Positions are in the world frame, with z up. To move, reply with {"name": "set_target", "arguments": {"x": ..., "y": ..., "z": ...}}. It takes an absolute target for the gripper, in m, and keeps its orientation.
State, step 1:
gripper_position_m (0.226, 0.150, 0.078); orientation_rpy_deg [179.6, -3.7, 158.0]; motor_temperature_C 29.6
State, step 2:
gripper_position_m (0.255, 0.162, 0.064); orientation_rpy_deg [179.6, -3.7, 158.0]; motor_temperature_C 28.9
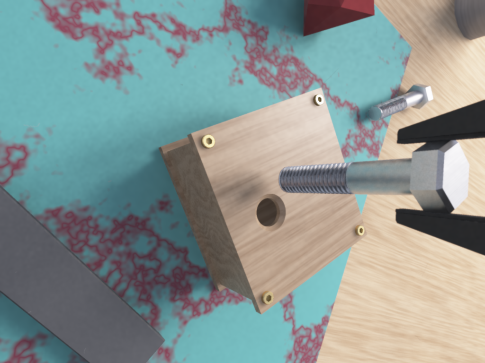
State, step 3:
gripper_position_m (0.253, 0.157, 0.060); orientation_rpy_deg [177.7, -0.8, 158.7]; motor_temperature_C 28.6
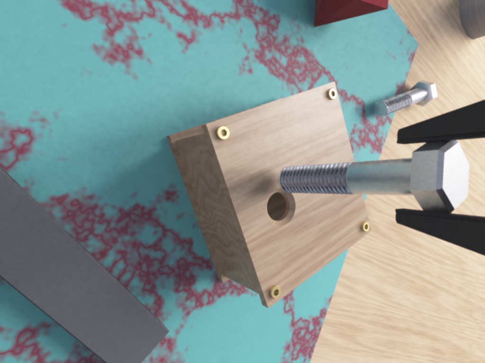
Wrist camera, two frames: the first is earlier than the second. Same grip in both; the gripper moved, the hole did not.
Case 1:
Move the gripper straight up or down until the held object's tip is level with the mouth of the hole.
{"name": "set_target", "arguments": {"x": 0.253, "y": 0.157, "z": 0.054}}
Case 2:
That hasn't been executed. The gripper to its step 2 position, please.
{"name": "set_target", "arguments": {"x": 0.255, "y": 0.162, "z": 0.064}}
